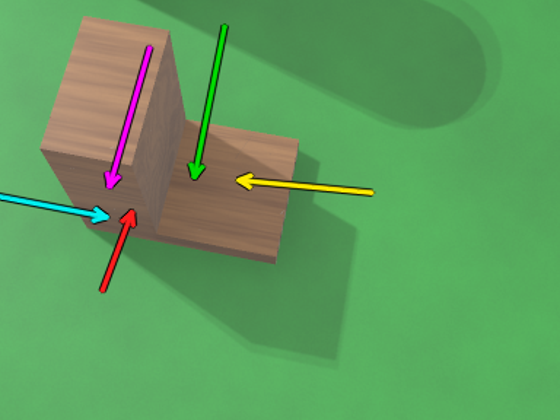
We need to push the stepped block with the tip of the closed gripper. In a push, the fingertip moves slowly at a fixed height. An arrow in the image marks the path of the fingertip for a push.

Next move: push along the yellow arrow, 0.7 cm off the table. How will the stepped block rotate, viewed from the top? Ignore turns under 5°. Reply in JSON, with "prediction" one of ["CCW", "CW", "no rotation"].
{"prediction": "no rotation"}
